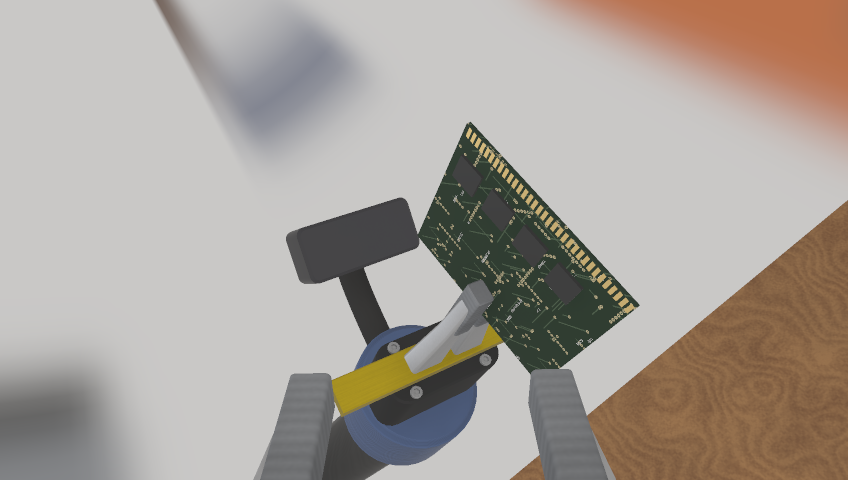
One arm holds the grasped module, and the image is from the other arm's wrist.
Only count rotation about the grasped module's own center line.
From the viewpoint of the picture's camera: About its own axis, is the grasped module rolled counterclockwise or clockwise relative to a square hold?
Counterclockwise
